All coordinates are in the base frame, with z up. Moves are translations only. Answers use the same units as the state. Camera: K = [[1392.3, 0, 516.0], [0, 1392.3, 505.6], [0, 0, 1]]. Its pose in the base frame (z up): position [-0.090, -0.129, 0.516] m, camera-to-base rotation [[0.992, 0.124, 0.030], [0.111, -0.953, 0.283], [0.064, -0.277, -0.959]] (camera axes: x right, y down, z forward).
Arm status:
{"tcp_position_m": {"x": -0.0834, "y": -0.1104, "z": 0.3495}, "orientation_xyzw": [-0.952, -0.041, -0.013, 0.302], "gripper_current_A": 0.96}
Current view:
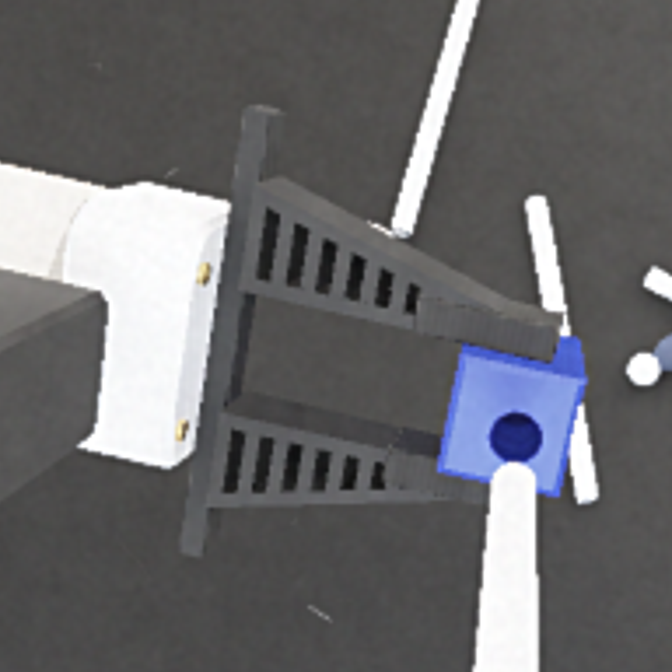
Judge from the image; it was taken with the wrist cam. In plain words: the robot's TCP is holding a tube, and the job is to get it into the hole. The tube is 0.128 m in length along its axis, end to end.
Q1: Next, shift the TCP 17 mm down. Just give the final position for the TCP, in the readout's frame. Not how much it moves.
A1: {"x": -0.0834, "y": -0.1104, "z": 0.3325}

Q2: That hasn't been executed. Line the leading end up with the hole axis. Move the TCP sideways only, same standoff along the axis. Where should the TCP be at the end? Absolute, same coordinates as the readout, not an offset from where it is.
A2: {"x": -0.0834, "y": -0.1104, "z": 0.3495}
